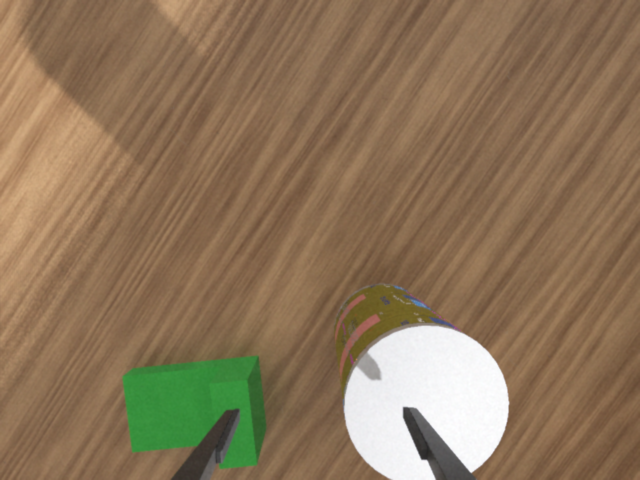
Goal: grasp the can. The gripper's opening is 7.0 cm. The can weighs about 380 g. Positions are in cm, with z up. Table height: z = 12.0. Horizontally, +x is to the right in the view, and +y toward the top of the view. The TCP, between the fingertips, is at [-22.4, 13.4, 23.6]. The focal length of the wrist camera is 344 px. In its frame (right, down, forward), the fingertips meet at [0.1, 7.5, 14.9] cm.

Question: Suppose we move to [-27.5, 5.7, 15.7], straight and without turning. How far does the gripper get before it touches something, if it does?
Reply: About 1.0 cm

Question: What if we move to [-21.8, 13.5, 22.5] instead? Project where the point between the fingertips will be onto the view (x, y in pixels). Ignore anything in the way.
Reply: [332, 396]

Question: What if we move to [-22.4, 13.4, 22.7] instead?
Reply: [321, 402]
